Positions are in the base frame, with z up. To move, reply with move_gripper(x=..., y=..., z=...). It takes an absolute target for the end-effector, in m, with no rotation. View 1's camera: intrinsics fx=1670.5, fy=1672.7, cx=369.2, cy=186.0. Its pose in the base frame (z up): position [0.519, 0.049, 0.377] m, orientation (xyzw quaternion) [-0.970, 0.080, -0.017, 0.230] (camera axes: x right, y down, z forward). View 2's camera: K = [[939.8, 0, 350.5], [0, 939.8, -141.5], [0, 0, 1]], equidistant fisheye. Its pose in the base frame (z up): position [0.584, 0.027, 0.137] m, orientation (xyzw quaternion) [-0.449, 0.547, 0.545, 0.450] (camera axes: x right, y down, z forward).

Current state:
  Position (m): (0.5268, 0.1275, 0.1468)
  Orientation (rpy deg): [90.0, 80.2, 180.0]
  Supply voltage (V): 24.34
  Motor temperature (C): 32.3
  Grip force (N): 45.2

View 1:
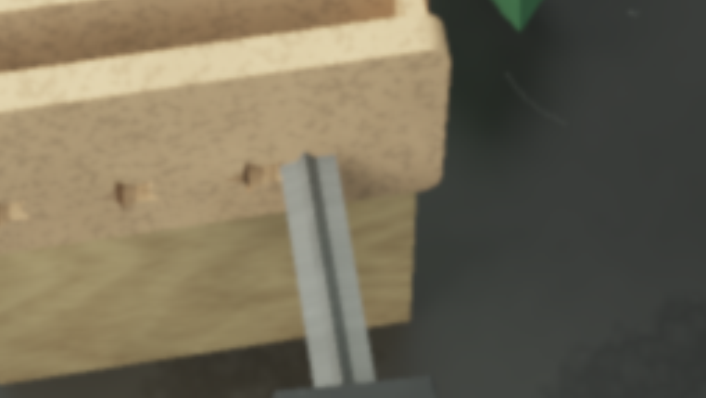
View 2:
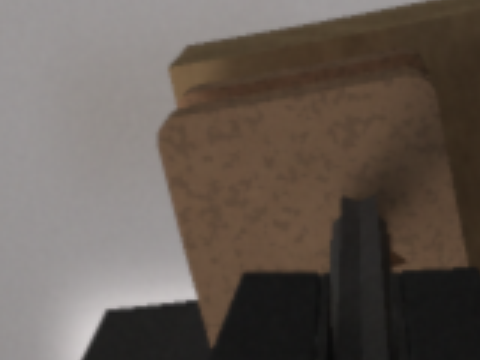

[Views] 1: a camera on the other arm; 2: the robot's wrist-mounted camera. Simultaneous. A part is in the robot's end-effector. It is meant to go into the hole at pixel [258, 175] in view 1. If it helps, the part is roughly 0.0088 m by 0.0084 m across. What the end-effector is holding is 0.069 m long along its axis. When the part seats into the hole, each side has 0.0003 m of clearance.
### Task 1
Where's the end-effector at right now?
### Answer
(0.5268, 0.1275, 0.1468)
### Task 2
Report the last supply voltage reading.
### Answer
24.34 V
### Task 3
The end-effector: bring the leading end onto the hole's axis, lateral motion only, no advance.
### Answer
move_gripper(x=0.5187, y=0.1275, z=0.1454)
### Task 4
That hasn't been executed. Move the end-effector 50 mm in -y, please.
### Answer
move_gripper(x=0.5268, y=0.0775, z=0.1468)
